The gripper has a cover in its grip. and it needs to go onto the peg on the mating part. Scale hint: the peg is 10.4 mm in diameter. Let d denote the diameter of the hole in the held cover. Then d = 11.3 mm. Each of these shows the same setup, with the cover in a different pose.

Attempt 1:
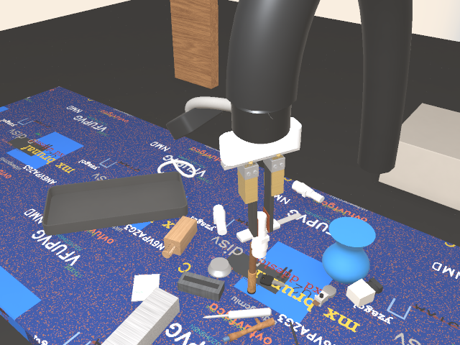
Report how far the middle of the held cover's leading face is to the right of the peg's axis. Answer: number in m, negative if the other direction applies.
0.0082

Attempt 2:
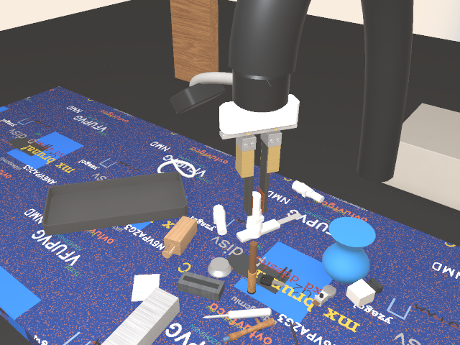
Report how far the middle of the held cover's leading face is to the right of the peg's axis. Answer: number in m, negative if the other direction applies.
0.0000

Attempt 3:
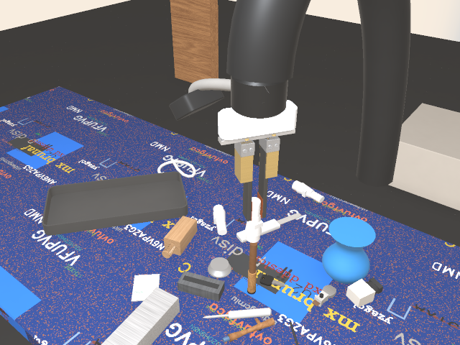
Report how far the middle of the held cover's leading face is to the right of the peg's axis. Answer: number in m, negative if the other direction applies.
-0.0015

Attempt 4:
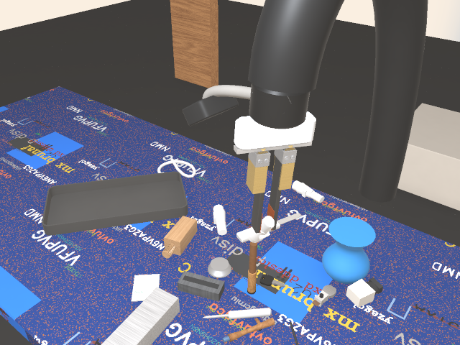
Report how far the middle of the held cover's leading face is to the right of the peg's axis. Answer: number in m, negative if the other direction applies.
0.0001

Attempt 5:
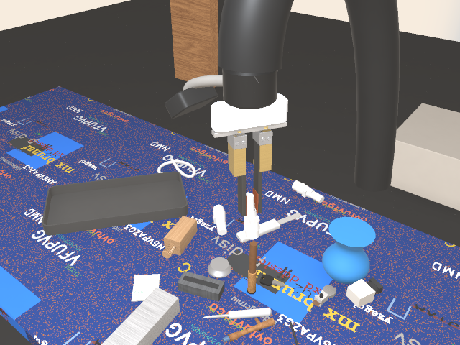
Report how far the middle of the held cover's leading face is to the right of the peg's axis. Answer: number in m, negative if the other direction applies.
-0.0021

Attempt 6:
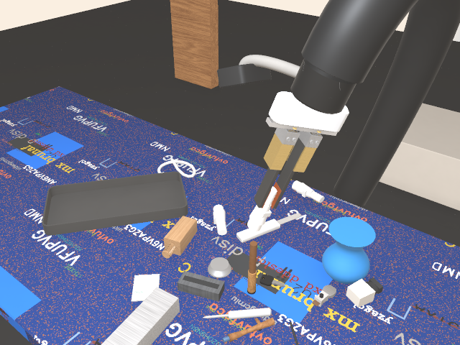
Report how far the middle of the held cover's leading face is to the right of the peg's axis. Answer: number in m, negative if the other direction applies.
-0.0008

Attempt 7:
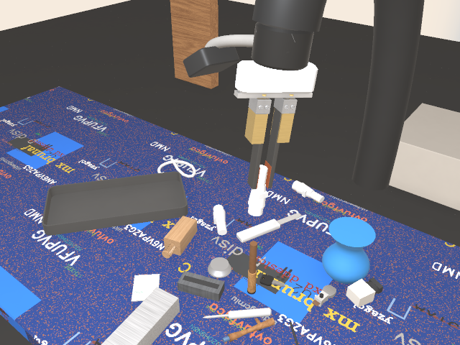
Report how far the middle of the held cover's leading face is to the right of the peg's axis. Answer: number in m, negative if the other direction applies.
0.0002

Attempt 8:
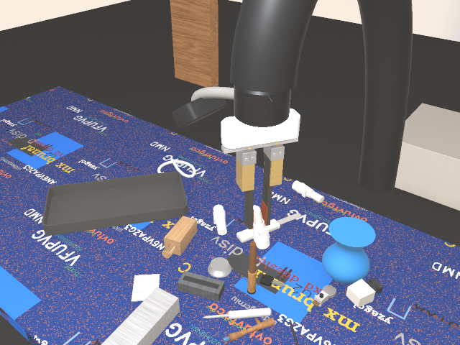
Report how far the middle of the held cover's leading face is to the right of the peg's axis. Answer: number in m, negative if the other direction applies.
0.0132
